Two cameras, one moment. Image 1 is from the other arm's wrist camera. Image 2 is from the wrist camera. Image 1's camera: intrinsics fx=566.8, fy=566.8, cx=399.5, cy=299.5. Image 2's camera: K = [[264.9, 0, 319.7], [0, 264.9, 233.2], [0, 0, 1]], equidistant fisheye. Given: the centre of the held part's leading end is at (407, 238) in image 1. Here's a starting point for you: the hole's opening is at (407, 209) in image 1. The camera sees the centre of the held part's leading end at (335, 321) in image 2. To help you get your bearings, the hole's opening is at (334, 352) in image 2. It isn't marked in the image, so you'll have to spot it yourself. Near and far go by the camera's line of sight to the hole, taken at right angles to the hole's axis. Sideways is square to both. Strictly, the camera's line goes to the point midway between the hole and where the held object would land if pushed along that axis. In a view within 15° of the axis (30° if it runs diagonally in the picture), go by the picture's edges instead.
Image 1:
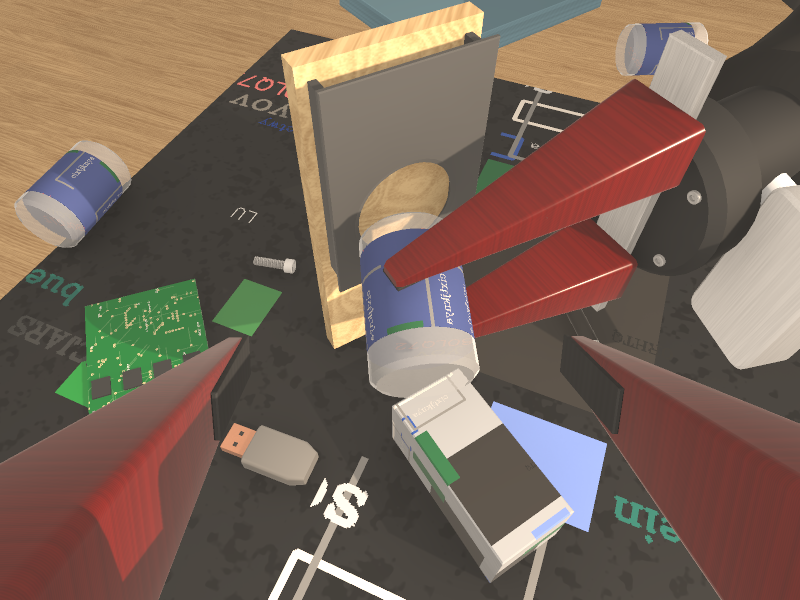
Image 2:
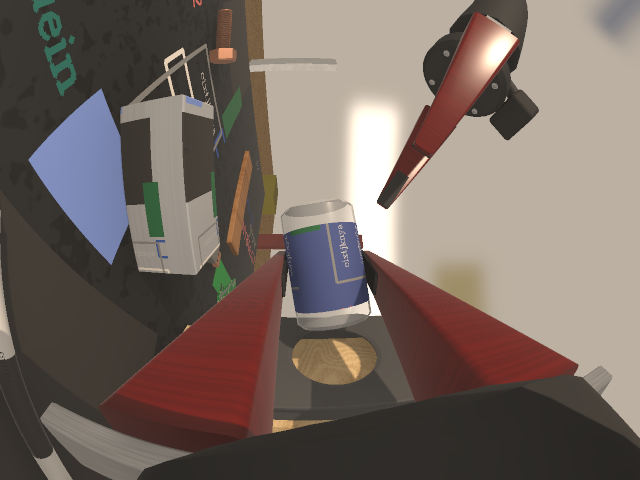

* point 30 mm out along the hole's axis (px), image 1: (450, 261)
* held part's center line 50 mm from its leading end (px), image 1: (423, 366)
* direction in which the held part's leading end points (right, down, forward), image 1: [-0.10, -0.88, 0.46]
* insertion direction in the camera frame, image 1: [-0.51, -0.69, 0.52]
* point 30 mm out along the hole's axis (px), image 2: (338, 299)
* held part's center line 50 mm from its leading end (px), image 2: (317, 218)
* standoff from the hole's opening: 13 mm
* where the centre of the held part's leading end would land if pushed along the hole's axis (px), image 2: (333, 342)
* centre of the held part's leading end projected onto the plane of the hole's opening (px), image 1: (389, 216)
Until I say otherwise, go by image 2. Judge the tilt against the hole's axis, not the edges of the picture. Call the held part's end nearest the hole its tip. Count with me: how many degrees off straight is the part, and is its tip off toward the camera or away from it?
23 degrees, toward the camera.
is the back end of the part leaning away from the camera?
yes
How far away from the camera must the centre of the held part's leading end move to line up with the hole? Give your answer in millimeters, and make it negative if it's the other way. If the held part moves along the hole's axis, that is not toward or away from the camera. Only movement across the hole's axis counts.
-8
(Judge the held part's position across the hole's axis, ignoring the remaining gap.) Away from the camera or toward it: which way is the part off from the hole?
away
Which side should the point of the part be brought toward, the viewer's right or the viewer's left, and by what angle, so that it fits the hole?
The viewer's left, 12°
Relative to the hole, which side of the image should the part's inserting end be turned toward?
Left
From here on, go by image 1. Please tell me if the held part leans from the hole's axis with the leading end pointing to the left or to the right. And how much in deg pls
right, 26°
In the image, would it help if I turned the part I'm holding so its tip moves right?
No
